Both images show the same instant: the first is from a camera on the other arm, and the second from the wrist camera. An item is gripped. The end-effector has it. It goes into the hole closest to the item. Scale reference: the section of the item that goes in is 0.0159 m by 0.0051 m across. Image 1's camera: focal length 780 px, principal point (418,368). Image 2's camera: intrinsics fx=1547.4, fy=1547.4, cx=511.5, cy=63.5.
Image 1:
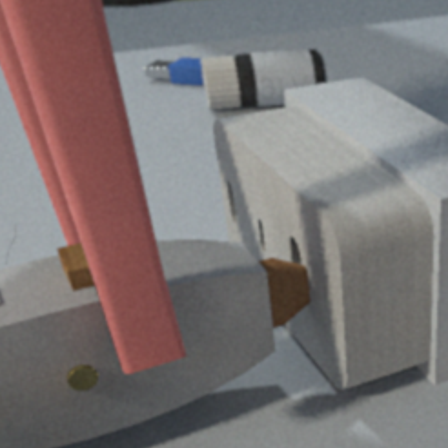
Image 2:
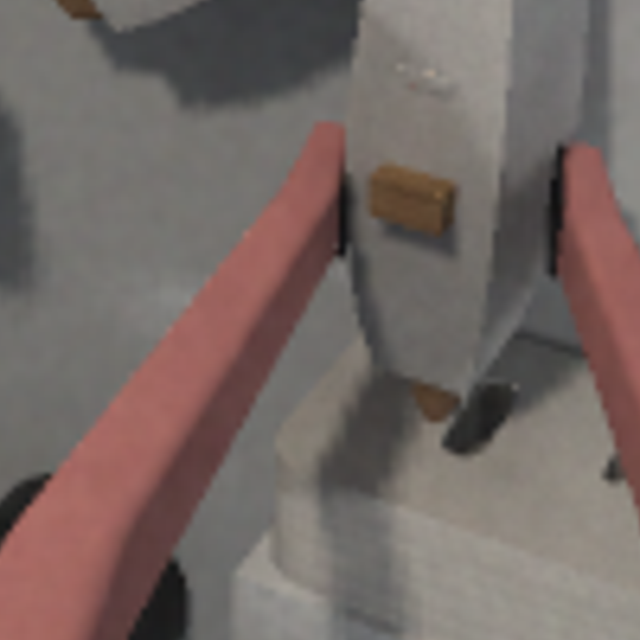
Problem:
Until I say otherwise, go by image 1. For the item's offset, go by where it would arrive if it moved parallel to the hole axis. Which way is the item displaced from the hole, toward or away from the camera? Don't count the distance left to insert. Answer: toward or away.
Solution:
toward
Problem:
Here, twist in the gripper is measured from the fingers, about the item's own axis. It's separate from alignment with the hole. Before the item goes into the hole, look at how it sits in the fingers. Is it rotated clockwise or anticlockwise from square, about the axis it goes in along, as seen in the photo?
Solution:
It's rotated clockwise from square.
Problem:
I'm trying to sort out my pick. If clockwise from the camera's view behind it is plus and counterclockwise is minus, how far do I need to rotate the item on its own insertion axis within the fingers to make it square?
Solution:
-22°
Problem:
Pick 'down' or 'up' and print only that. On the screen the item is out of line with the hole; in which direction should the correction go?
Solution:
up
